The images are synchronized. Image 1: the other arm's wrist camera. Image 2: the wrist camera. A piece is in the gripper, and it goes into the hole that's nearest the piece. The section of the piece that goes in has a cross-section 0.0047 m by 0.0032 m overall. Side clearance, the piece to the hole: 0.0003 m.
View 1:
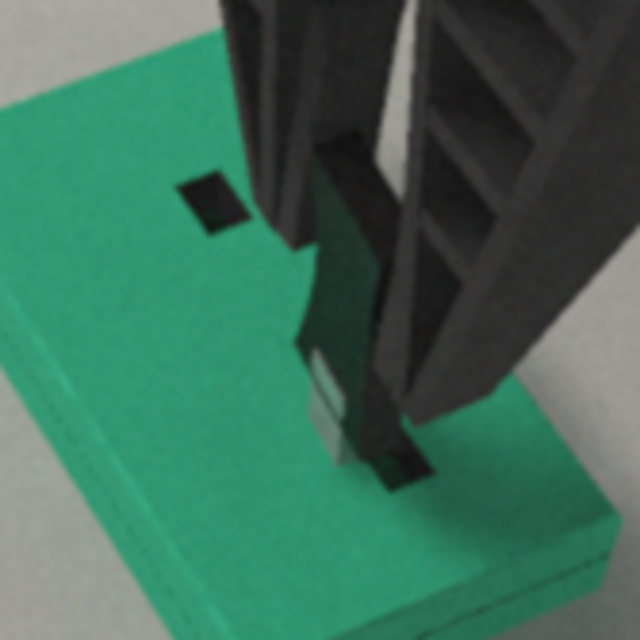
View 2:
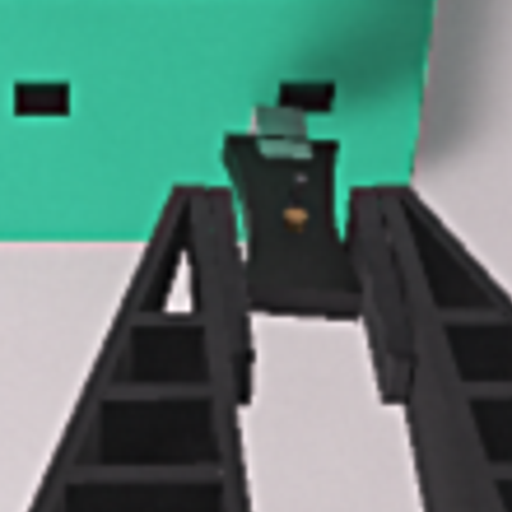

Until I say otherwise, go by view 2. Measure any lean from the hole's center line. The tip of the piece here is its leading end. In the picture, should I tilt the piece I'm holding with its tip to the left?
Yes
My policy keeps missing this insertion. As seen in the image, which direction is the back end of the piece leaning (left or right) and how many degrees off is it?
Left, 2 degrees
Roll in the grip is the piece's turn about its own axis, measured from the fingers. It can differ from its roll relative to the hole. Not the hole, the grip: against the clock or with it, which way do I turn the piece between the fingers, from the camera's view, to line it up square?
against
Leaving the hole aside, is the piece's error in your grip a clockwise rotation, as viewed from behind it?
Yes
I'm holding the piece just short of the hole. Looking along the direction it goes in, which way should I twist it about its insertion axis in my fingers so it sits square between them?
Counterclockwise
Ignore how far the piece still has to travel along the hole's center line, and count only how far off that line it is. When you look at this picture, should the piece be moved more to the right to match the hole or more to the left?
right
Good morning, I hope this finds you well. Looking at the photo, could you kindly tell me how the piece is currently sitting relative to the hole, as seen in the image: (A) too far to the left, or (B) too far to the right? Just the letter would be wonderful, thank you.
A
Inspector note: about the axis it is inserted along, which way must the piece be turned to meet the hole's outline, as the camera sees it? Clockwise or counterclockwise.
counterclockwise
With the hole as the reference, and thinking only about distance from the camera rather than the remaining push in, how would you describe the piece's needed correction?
Closer to the camera
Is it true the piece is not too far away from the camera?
No
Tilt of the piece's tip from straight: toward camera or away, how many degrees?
Toward, 3°
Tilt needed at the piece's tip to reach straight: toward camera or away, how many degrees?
Away, 3°
